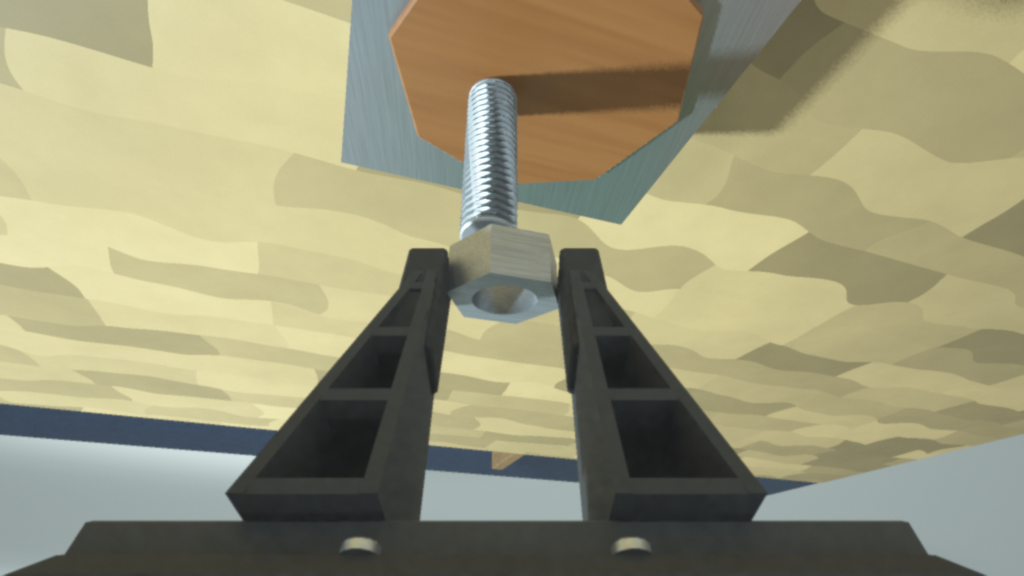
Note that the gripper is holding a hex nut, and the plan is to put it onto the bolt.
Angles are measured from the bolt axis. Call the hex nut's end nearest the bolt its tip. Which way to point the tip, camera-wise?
Away from the camera.
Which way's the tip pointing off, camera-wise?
Toward the camera.
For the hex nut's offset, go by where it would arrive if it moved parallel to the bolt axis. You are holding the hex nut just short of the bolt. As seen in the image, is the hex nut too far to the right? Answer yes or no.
Yes
